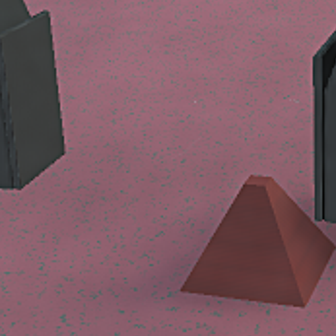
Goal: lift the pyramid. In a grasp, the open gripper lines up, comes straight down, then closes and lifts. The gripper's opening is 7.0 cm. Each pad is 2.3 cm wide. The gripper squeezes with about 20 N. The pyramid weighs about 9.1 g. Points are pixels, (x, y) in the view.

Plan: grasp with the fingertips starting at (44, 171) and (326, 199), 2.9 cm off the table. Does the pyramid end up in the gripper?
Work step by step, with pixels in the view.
Way in: clear.
Between the pads: nothing. They close 1.0 cm short of it.
Answer: No
